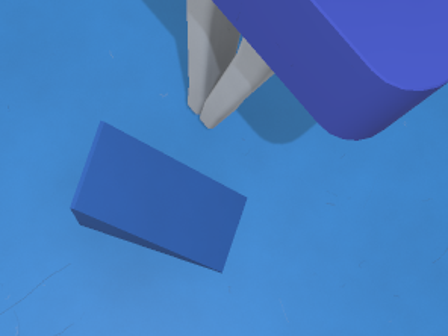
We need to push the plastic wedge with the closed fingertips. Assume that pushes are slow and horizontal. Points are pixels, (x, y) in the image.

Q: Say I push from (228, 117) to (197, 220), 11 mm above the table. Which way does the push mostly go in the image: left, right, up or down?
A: down

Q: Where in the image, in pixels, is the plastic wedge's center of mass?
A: (142, 198)

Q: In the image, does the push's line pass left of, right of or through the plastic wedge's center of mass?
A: Right of it

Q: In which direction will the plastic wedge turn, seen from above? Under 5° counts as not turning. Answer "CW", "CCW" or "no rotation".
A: CW
